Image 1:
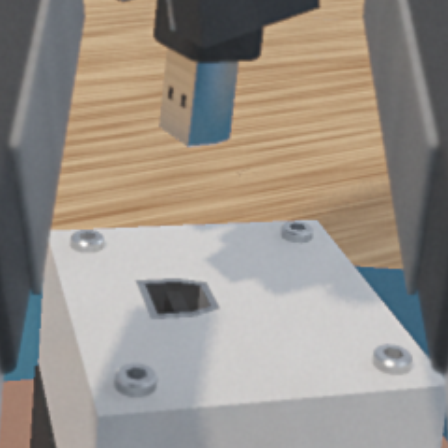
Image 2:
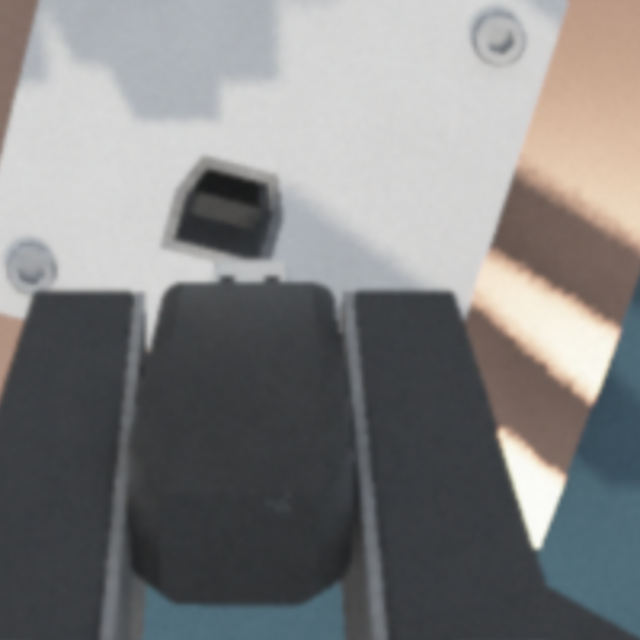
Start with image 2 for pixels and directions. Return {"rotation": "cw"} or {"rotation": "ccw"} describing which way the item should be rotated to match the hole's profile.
{"rotation": "cw"}
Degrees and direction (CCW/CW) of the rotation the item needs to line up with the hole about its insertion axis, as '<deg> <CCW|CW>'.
15 CW
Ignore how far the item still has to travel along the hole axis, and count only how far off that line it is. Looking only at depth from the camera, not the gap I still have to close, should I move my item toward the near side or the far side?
Toward the near side.
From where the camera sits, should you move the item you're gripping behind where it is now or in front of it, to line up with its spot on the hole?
In front
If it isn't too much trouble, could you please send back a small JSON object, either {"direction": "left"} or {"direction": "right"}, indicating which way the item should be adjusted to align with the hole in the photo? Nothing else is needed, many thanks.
{"direction": "left"}
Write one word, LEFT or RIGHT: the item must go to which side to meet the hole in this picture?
LEFT
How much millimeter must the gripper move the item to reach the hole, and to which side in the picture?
2.2 mm to the left
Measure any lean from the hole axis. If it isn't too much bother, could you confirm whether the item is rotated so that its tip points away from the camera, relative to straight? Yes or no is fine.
Yes
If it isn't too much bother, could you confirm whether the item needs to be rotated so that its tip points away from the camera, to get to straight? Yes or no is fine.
No
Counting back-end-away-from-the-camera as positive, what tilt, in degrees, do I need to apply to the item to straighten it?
2 degrees
